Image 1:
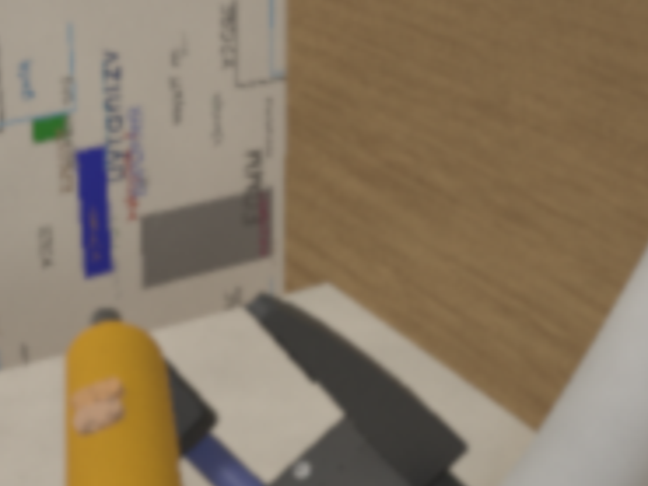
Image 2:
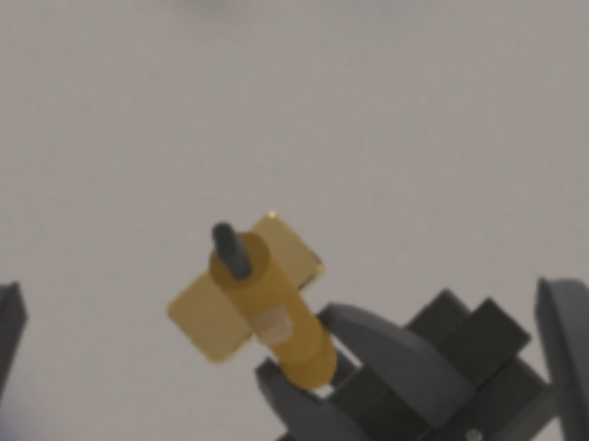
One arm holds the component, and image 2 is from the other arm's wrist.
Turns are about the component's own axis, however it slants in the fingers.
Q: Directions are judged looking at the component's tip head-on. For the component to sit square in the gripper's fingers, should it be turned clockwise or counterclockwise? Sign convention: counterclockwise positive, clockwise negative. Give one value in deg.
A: 20
